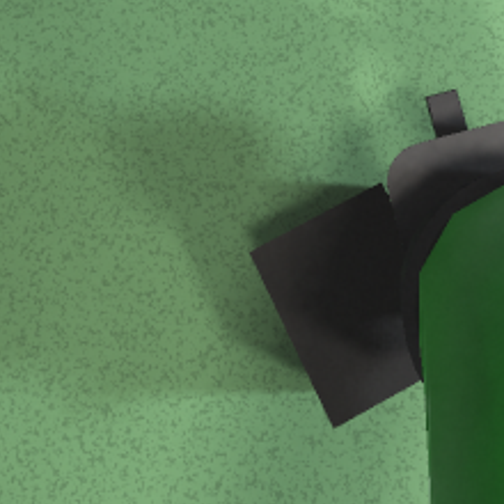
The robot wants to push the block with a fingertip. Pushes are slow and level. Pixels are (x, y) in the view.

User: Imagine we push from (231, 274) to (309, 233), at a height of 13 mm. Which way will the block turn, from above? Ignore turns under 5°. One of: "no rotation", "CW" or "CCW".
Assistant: CW
